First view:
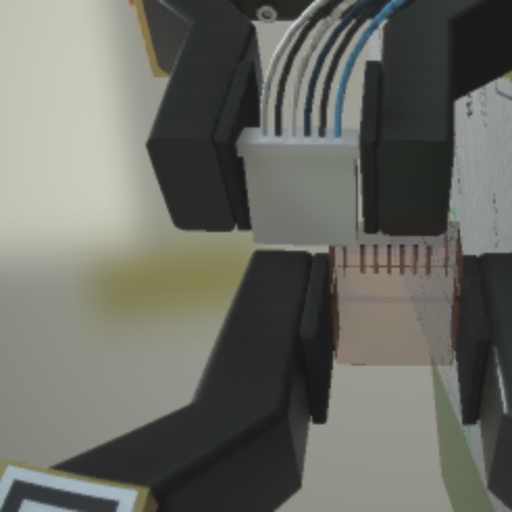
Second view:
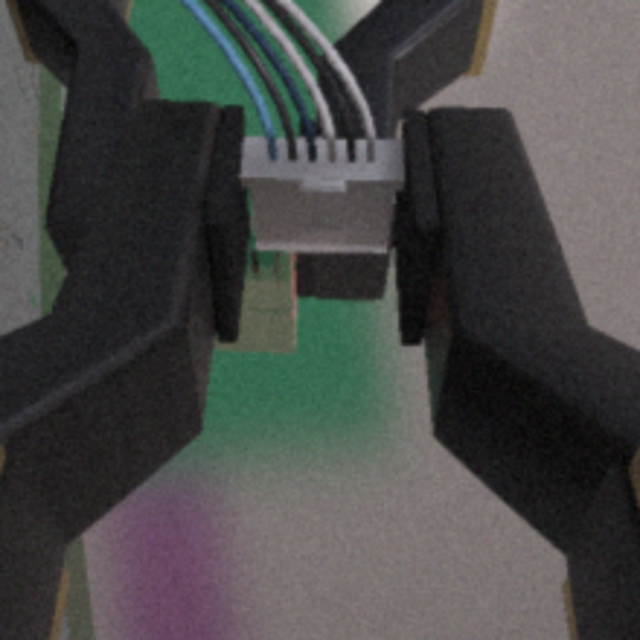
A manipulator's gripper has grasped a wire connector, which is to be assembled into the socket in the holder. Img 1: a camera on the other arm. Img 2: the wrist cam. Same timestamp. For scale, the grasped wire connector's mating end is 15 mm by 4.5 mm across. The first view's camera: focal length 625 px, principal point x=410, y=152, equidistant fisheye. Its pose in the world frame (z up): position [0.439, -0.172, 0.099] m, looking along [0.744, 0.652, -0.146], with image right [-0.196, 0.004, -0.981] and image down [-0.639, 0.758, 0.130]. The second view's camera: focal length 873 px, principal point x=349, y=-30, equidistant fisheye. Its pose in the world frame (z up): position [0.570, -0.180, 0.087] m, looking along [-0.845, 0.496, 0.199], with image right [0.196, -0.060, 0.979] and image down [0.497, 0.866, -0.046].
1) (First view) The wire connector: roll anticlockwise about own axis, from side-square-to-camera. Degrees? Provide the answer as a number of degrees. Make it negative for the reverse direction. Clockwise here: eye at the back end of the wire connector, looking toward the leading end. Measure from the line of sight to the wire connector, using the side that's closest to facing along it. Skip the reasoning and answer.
-9.6
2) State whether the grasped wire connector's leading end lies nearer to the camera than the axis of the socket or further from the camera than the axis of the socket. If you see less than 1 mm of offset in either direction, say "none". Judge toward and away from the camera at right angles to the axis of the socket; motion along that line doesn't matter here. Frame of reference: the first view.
none
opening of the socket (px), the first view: x=395, y=237
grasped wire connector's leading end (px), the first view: x=306, y=237
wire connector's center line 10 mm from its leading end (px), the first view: x=302, y=177
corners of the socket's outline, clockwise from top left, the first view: x=345, y=228, x=446, y=229, x=448, y=247, x=342, y=246
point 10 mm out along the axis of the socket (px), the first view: x=396, y=179
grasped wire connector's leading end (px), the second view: x=322, y=236
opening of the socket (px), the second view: x=210, y=245
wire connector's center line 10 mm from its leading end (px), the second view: x=322, y=191
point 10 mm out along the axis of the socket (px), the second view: x=202, y=201
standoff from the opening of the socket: 1 mm
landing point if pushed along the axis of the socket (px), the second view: x=322, y=239
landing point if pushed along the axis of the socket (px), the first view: x=307, y=241
